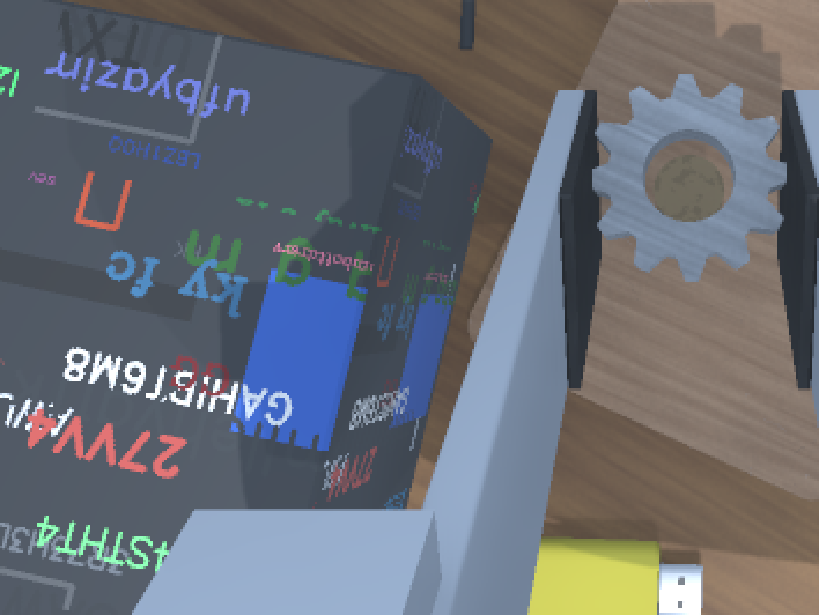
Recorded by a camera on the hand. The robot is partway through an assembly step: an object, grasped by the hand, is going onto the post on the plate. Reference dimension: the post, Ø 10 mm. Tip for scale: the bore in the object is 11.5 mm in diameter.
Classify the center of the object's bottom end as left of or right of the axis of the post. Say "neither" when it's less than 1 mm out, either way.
neither
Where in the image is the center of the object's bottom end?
(688, 183)
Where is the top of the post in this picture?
(689, 189)
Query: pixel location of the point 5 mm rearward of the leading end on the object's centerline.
(688, 178)
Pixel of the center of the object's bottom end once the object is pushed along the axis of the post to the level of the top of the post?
(689, 193)
